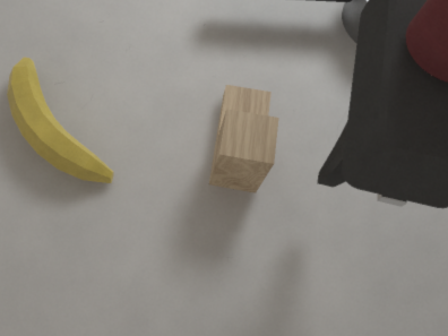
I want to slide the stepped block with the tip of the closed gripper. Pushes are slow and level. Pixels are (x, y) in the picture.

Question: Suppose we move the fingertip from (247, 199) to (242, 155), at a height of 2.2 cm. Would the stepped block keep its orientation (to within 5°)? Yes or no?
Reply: Yes

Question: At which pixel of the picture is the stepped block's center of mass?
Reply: (242, 142)
